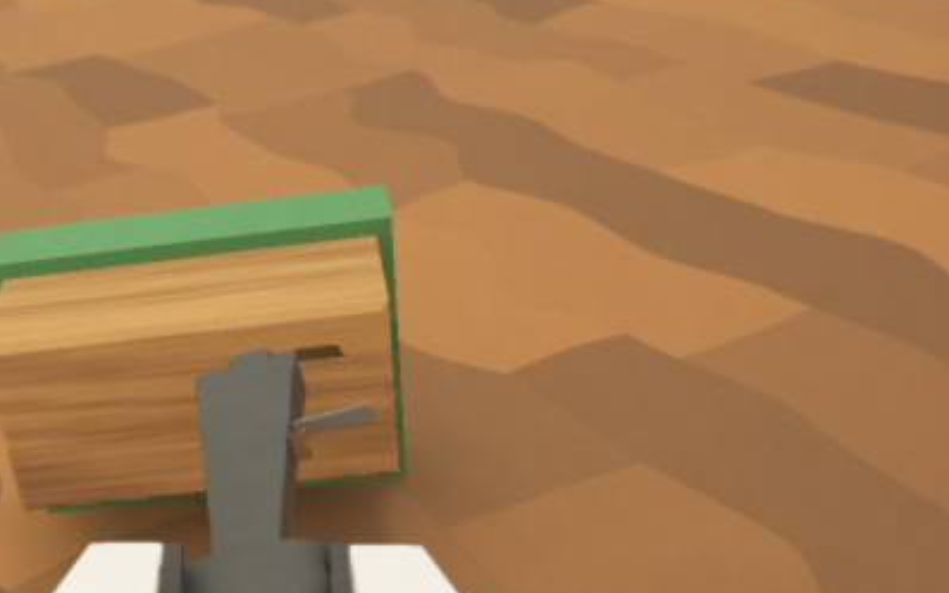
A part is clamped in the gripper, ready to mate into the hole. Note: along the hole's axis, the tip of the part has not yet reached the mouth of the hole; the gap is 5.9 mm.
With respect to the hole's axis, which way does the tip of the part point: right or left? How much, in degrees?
0°

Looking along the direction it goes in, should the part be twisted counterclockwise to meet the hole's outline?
No.

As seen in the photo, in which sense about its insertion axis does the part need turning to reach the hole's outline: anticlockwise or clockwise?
clockwise

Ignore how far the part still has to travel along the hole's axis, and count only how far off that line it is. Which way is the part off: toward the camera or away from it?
Toward the camera, 3 mm.

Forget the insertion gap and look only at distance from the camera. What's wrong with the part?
Too close to the camera.

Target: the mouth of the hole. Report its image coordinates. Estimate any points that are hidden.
[316, 354]

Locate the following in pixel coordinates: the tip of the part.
[250, 355]

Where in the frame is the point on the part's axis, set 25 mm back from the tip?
[250, 447]

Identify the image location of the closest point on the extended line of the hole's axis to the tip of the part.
[318, 372]

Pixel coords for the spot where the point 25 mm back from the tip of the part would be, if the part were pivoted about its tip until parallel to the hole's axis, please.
[250, 447]

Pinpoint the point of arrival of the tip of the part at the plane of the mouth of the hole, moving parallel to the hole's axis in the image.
[250, 337]
